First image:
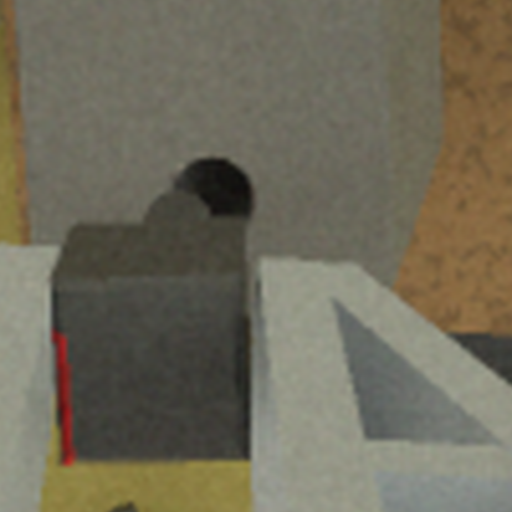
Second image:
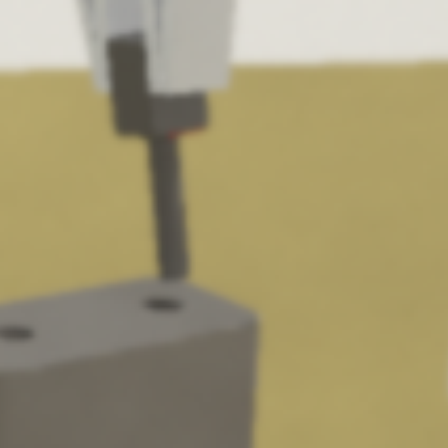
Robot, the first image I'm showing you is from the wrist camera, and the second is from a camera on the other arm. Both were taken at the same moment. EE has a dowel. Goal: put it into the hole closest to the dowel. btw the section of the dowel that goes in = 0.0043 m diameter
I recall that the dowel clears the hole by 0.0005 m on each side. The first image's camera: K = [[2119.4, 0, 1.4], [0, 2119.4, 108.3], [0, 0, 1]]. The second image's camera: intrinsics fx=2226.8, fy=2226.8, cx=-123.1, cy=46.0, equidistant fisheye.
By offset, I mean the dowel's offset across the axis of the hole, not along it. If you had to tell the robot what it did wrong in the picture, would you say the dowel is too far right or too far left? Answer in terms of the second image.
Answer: I'd say it's too far right.
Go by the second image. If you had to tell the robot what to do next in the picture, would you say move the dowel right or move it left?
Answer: I'd say move it left.
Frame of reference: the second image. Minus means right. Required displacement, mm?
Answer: 1.3 mm
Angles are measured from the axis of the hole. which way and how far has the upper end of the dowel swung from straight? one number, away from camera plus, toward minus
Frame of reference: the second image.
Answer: +5.6°
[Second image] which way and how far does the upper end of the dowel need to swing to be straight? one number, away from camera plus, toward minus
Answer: -5.6°
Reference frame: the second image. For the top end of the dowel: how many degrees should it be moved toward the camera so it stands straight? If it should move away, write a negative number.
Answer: +5.6°
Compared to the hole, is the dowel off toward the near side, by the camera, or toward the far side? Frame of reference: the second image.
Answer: Toward the near side, 0.7 mm.
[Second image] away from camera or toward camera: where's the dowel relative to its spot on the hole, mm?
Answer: toward camera, 0.7 mm
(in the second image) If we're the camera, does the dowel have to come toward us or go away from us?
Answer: away from us
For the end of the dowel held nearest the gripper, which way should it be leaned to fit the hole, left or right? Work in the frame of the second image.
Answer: right
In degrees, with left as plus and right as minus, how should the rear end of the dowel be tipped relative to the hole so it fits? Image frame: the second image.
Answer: -7.2°
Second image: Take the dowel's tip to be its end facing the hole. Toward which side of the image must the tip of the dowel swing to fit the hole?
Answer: Left
